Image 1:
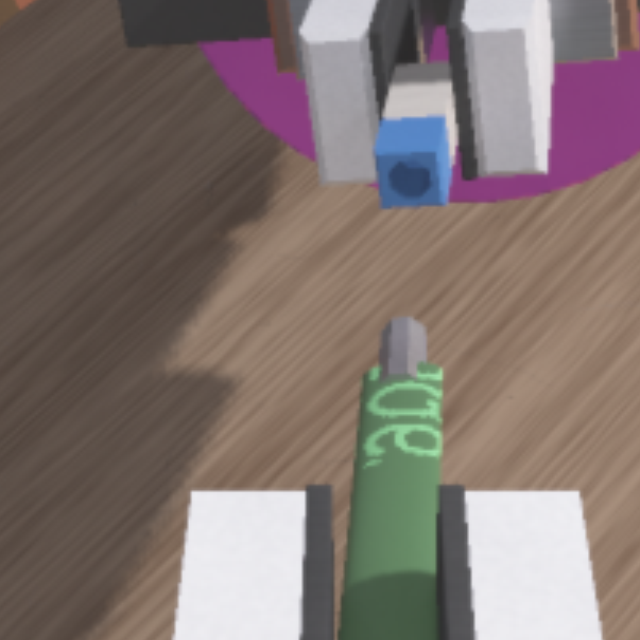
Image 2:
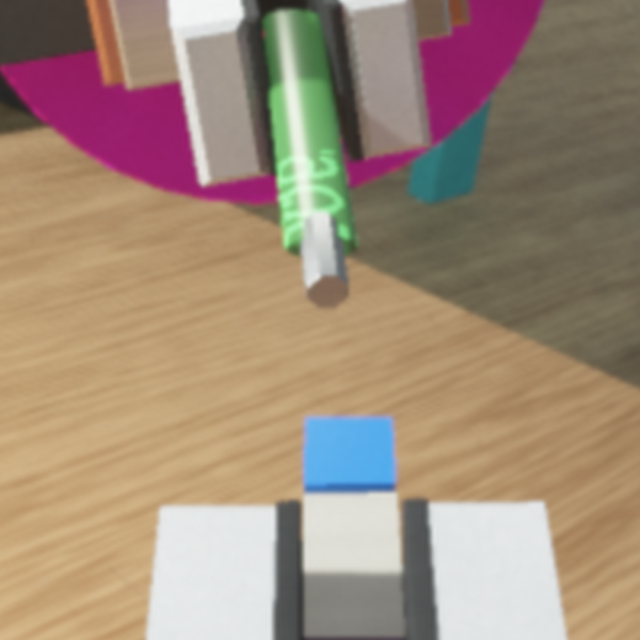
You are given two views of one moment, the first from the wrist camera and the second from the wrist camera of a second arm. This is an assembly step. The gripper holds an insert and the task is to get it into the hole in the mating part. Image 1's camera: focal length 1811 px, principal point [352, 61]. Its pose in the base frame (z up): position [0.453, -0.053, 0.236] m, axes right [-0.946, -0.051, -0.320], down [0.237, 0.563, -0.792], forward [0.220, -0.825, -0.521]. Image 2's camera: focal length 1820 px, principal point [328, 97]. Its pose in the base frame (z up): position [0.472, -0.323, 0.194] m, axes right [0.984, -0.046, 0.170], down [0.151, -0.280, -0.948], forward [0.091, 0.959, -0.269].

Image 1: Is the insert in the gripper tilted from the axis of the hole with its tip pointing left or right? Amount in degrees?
left, 3 degrees
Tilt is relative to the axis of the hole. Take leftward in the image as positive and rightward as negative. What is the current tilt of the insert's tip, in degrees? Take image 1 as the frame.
3°
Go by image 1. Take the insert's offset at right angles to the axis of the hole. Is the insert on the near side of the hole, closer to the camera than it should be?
No
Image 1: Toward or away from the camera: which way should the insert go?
Toward the camera
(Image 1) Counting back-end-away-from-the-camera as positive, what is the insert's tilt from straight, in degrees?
-3 degrees
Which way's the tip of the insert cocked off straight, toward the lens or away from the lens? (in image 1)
Away
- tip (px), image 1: [404, 335]
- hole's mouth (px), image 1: [409, 179]
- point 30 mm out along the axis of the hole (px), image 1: [377, 333]
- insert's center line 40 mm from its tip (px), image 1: [388, 624]
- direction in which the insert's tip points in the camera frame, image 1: [0.05, -0.34, 0.94]
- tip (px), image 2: [327, 292]
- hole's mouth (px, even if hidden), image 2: [348, 448]
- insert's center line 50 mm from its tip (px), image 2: [293, 29]
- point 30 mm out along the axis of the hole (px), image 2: [343, 234]
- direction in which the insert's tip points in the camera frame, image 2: [0.08, 0.51, -0.86]
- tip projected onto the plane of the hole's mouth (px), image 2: [330, 479]
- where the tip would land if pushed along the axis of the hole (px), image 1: [427, 206]
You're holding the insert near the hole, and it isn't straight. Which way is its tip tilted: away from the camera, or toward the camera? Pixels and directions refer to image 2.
away
